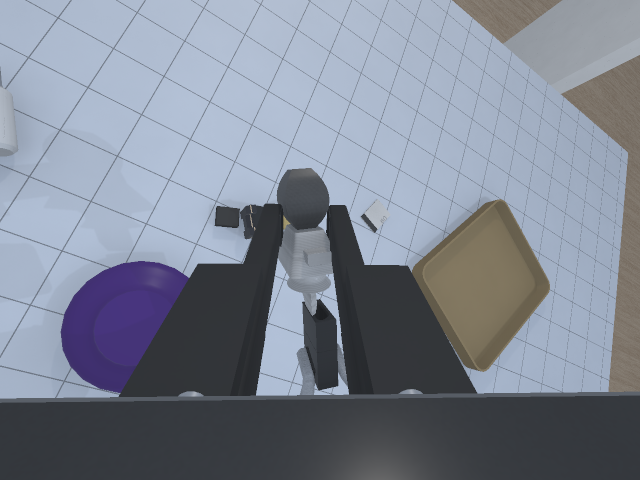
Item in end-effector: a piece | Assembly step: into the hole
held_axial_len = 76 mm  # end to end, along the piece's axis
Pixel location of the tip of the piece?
(310, 309)

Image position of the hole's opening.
(318, 309)

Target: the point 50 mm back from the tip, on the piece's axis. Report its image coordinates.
(303, 219)

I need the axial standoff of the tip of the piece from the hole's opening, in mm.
2.3 mm

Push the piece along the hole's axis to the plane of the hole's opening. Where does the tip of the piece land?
(311, 313)

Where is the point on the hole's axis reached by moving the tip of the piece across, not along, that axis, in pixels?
(318, 305)

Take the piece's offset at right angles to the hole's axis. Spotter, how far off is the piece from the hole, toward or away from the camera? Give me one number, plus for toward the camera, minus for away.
+4.7 mm
